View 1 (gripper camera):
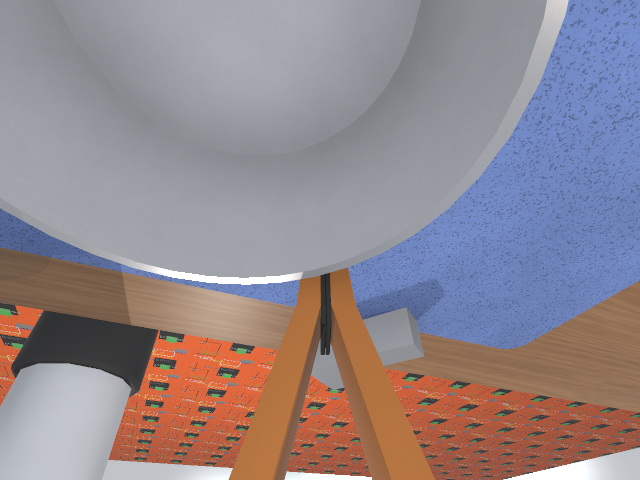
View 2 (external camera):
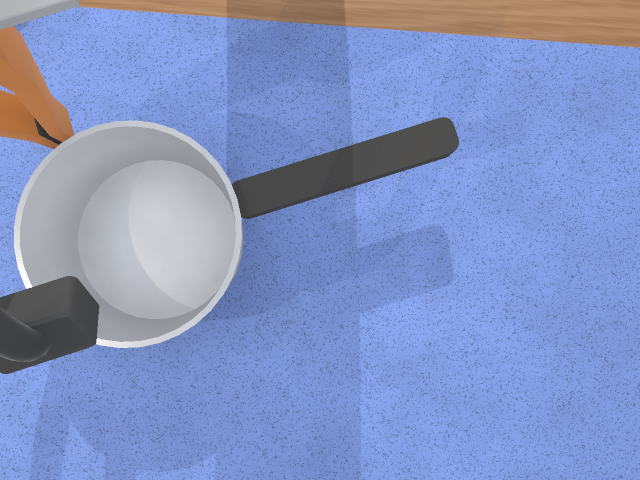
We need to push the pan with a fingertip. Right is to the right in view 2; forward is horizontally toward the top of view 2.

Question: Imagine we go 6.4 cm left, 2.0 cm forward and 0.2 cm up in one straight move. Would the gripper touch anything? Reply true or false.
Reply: false
